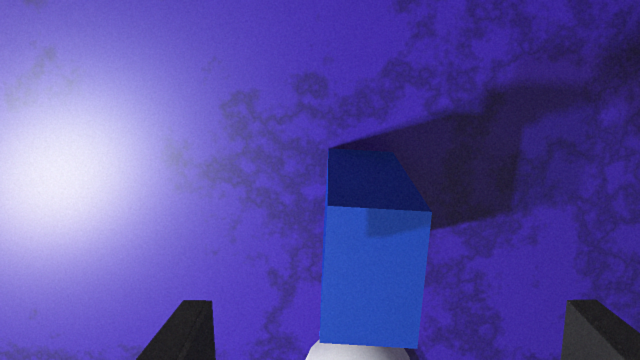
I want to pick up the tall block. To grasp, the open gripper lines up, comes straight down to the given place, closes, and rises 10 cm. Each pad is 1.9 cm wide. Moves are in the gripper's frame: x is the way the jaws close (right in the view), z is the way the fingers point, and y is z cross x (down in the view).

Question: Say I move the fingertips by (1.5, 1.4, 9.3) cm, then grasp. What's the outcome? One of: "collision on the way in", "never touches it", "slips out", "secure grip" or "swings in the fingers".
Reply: secure grip
